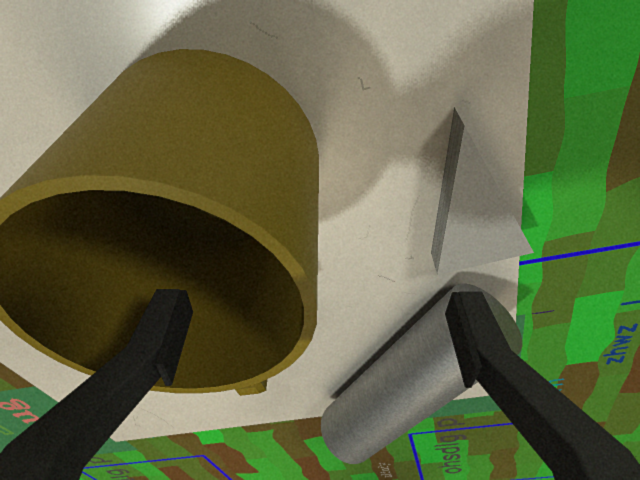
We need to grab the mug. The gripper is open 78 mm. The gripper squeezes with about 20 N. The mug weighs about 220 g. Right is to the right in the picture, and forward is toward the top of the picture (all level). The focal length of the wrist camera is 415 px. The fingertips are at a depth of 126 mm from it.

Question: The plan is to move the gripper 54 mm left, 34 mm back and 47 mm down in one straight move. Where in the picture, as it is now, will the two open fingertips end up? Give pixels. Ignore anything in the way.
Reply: (110, 265) and (286, 267)

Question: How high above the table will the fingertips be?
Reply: 18 mm

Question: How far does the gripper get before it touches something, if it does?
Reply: About 28 mm

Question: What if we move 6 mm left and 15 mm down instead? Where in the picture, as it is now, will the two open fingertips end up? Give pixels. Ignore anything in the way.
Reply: (182, 266) and (419, 268)

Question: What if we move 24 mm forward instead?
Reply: (171, 240) and (466, 243)

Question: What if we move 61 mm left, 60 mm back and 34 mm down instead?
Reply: (103, 327) and (273, 328)

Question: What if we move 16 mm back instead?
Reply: (200, 331) and (437, 333)

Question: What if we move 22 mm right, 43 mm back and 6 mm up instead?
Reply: (272, 390) and (488, 392)

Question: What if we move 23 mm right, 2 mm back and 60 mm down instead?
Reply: (280, 192) and (469, 193)

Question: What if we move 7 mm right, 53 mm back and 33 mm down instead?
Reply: (248, 319) and (423, 320)

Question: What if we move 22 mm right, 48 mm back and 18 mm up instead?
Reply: (270, 430) and (495, 432)
